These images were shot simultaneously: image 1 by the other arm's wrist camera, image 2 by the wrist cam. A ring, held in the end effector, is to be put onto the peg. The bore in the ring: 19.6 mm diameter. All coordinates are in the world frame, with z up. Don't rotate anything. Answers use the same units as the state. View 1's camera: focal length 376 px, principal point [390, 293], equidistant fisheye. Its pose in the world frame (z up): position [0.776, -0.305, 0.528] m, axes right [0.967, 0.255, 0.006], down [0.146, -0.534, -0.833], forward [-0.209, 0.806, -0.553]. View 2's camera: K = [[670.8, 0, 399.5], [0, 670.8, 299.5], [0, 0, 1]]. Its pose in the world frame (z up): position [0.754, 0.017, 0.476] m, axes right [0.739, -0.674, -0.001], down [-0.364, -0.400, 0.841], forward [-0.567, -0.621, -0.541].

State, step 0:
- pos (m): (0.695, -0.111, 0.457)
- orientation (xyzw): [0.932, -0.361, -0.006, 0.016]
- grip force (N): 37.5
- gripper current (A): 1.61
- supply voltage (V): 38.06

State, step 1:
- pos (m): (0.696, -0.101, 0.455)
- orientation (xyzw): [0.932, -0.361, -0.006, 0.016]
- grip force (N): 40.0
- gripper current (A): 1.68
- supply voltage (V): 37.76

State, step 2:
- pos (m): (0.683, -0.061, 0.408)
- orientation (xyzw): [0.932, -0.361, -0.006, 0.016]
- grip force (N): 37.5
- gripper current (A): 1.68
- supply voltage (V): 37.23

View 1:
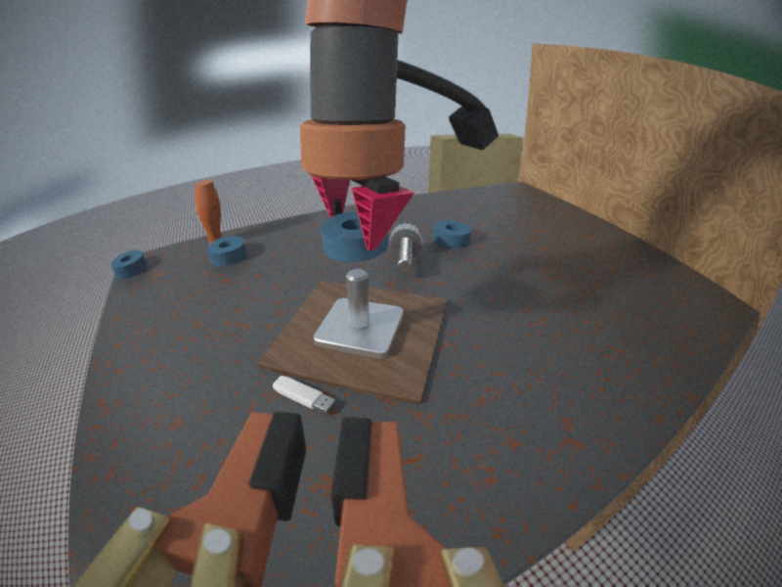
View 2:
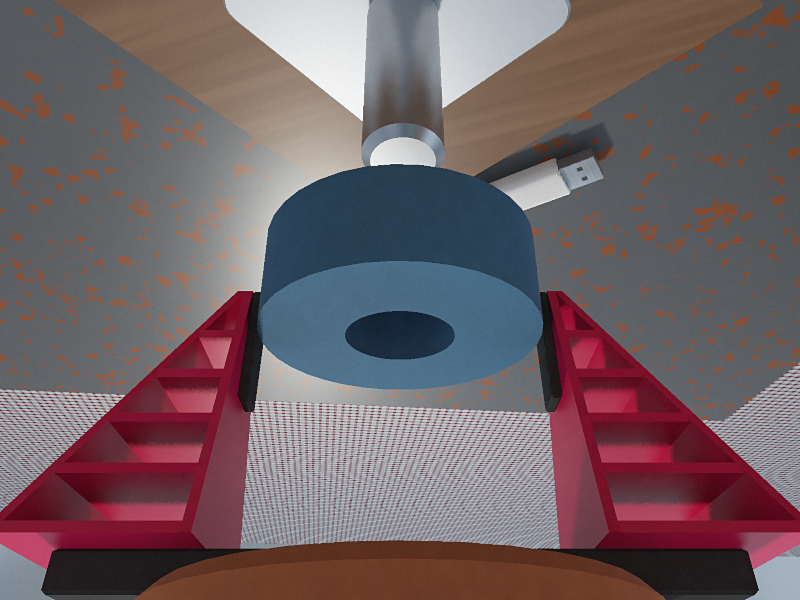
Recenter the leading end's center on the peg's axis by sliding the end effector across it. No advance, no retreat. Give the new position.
(0.683, -0.062, 0.408)
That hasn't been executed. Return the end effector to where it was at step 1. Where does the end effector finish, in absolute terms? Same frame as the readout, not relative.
(0.696, -0.101, 0.455)
